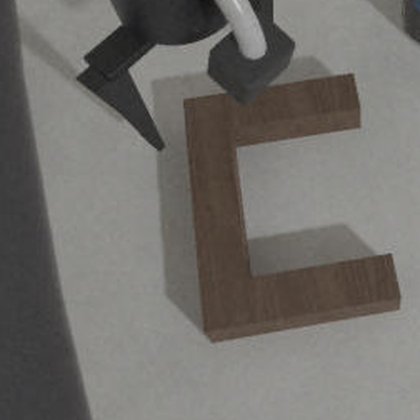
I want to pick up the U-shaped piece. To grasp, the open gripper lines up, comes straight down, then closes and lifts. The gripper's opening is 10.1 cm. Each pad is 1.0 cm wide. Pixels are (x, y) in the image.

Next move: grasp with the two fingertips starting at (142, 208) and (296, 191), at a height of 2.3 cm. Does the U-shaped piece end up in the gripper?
Yes
